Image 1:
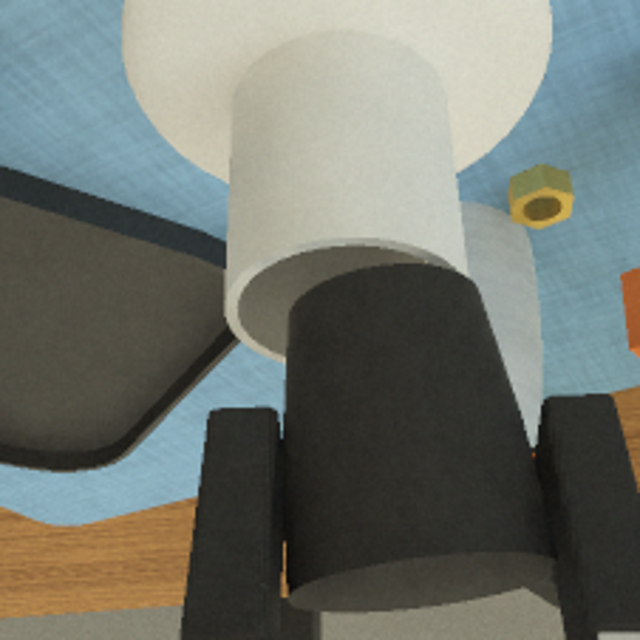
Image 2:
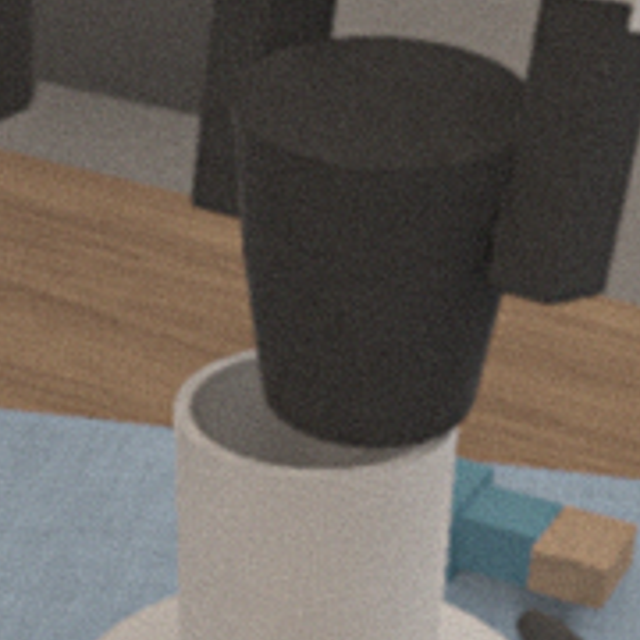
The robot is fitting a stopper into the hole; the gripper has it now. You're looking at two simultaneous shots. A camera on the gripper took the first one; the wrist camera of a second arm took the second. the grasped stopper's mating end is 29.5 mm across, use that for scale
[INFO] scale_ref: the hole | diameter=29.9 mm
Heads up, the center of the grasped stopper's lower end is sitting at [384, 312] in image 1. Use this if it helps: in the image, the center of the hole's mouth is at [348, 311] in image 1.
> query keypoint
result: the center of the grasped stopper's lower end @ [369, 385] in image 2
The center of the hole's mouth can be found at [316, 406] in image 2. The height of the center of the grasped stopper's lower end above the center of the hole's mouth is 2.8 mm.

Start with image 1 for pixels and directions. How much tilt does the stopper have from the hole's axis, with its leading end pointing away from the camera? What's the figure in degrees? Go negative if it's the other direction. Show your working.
If it were straight, the stopper would be seen about 58° from end-on
It's seen about 64° from end-on
Its rear end leans 64 - 58 = 6° farther from the camera, so its leading end points closer to the camera
Answer: -6
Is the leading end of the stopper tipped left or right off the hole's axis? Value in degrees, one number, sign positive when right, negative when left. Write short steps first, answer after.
Leading end at [384, 312]
30 mm back along its center line: [416, 540]
If it were straight, that would be at [398, 534]
The difference has a component of 18.3 px right
At about 8.68 px/mm, that's 18.3 / 8.68 = 2.1 mm
Its rear end leans asin(2.1 / 30) = 4° that way, so its leading end points left
Answer: -4
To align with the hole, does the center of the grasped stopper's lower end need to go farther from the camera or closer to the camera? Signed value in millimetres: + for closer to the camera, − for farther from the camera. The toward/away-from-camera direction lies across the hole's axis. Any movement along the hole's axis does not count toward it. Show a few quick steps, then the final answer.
Image 1: leading end at [384, 312], hole at [348, 311]
Image 2: leading end at [369, 385], hole at [316, 406]
Let g be the gap along the axis, d the offset away from image 1's camera, and s the offset to the right in image 1
s ≈ 4.8 mm
In image 1 it looks 0.3 mm out along the axis: 0.84 g + 0.54 d - 0.01 s = 0.3
In image 2 it looks 2.7 mm out along the axis: 0.89 g - 0.38 d - 0.27 s = 2.7
Solving: g = 2.9 mm, d = -3.8 mm
Answer: -3.8
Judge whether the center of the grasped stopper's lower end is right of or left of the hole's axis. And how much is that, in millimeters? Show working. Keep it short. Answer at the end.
Leading end at [384, 312], hole at [348, 311]
Gap along the axis ≈ 2.8 mm
Pushed straight in, it lands at [383, 294]
Its miss has a component of 35.8 px right
Scale that way ≈ 7.48 px/mm
Offset = 35.8 / 7.48 = 4.8 mm
Answer: 4.8 mm right
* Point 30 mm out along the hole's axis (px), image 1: [357, 523]
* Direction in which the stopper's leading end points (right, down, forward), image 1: [-0.11, -0.90, 0.43]
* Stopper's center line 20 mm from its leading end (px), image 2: [377, 231]
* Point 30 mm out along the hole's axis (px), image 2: [324, 156]
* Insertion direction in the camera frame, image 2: [-0.03, 0.82, 0.57]
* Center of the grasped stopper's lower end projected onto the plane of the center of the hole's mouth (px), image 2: [368, 406]
